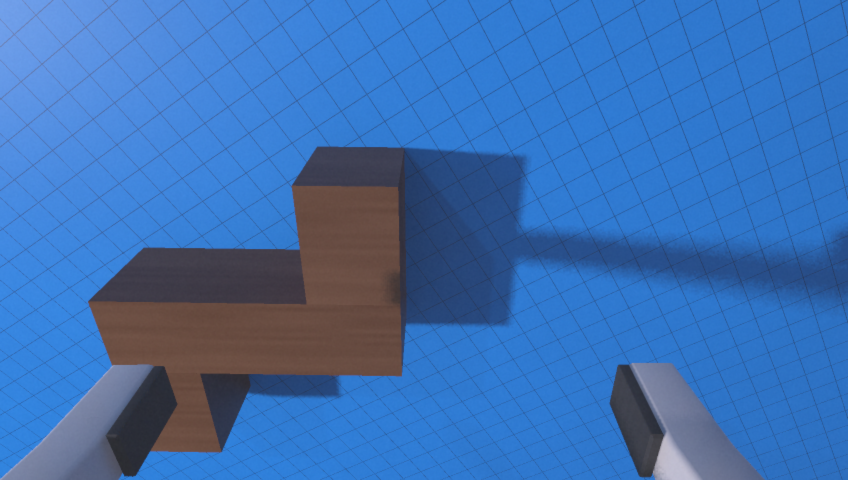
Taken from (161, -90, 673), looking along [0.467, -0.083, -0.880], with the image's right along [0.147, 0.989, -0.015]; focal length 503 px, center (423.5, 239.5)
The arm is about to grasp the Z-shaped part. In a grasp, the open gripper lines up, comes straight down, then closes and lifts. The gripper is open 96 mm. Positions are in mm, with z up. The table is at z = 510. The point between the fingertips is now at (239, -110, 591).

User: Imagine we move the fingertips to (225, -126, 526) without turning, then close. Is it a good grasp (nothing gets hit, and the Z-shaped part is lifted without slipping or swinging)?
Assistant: Yes

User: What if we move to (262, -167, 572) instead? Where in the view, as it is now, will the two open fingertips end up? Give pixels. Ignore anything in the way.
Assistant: (45, 415) and (381, 414)

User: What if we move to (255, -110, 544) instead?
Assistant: (260, 313) and (563, 311)

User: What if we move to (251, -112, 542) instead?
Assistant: (254, 300) and (557, 298)
